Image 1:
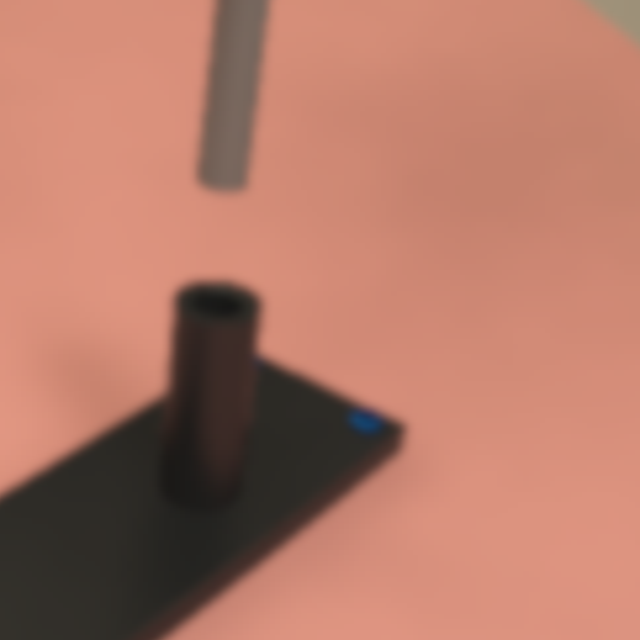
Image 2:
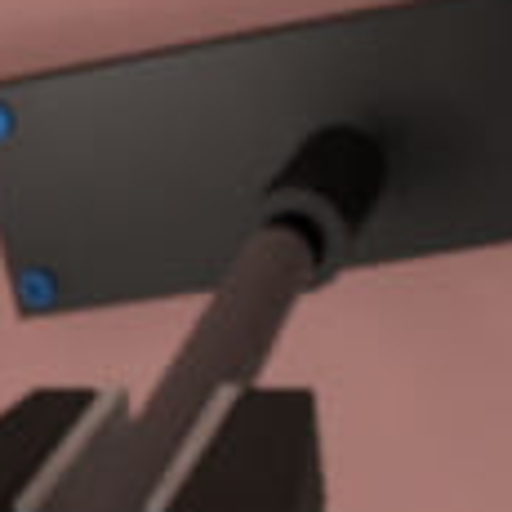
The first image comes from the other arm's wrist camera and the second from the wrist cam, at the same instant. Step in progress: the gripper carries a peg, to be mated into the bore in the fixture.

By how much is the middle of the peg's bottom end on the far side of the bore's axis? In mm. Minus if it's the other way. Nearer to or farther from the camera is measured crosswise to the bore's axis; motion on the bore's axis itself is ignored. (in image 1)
4
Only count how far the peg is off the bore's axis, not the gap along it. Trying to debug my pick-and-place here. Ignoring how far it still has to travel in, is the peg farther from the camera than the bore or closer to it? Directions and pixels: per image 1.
Farther
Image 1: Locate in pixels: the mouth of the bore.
(218, 302)
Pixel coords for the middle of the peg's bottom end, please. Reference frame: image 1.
(221, 180)
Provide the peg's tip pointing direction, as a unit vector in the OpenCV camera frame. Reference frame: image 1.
[-0.08, 0.91, 0.41]
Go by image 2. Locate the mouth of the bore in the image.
(293, 242)
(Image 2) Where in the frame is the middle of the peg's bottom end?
(277, 261)
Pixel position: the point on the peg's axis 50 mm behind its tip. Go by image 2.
(172, 447)
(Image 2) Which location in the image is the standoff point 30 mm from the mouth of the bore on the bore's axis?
(241, 324)
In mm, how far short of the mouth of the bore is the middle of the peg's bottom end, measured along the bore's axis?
19 mm
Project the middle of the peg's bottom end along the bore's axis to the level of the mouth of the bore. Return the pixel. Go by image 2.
(307, 214)
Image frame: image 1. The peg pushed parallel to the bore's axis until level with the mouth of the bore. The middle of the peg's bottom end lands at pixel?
(211, 288)
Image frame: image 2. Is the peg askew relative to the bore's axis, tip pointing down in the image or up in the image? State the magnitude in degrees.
up, 1°
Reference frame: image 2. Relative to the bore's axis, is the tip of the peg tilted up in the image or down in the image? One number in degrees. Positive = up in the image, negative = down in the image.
1
